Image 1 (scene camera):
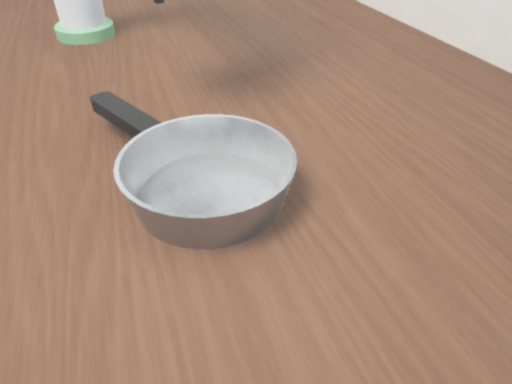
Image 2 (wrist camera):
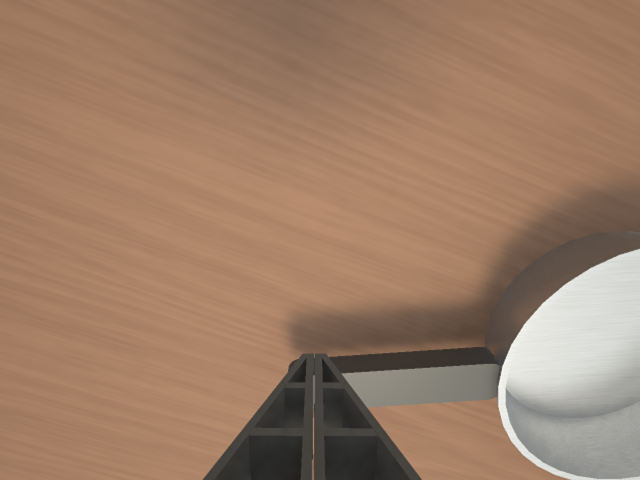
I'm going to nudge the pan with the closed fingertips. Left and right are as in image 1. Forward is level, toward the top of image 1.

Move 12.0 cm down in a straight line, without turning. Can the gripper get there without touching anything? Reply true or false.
false
